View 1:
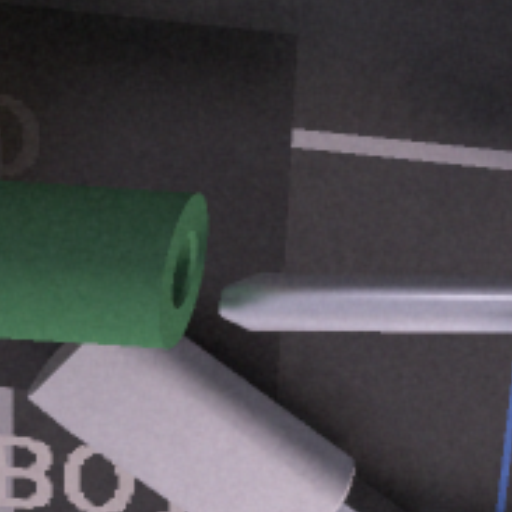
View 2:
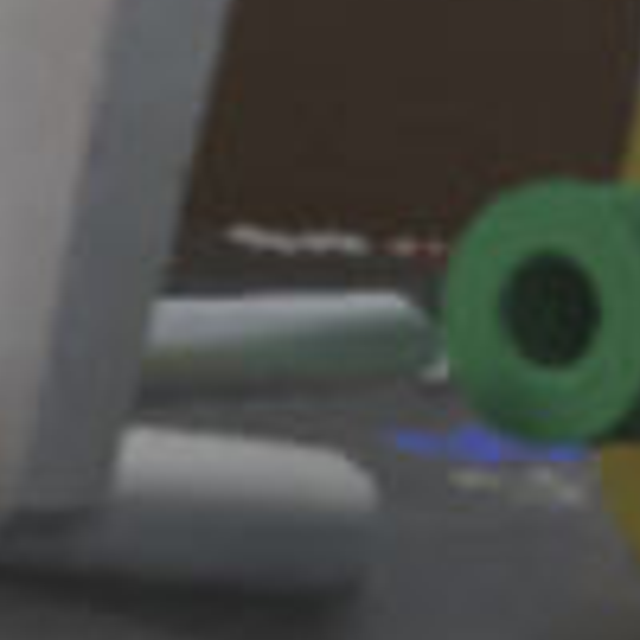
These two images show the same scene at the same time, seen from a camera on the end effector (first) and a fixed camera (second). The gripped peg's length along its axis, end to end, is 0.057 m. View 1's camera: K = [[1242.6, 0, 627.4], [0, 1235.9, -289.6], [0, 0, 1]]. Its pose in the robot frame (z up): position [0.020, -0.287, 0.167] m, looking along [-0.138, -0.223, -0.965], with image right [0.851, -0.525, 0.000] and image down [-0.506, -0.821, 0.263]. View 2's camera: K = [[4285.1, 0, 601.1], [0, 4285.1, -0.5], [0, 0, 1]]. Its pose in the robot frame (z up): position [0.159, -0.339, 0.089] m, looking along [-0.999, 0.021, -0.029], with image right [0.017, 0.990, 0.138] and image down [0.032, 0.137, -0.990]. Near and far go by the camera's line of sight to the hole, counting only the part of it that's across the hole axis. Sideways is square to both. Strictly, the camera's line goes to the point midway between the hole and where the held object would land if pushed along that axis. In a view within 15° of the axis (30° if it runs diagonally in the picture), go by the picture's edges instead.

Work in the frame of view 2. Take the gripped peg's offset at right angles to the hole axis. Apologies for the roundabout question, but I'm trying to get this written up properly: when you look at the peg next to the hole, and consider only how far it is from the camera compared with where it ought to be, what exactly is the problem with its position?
It's too far from the camera
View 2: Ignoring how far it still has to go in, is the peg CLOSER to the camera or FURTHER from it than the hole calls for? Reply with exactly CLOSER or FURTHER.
FURTHER
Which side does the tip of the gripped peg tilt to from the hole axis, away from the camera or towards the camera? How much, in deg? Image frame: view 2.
Away, 4°
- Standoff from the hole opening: 2.9 mm
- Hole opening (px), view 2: [548, 315]
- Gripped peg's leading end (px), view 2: [421, 344]
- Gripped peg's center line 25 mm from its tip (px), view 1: [478, 303]
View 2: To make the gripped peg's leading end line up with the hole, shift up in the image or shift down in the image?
Up
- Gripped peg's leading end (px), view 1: [224, 301]
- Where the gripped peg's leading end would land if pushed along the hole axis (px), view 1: [194, 299]
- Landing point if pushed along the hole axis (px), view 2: [455, 343]
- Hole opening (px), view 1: [184, 269]
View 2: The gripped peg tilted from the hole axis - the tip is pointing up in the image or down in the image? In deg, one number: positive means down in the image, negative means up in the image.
-1
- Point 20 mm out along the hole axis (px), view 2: [303, 317]
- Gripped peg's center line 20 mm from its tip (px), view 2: [188, 355]
